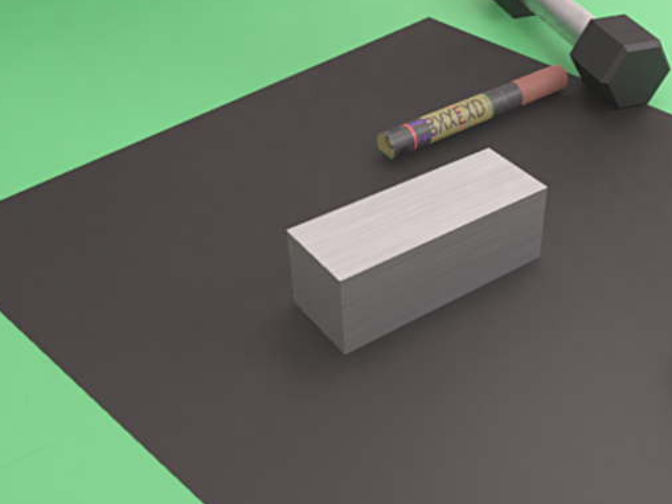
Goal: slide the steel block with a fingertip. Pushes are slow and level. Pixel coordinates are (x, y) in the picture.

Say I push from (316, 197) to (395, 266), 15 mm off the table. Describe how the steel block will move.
It slides, and turns counterclockwise by about 20° (seen from above).
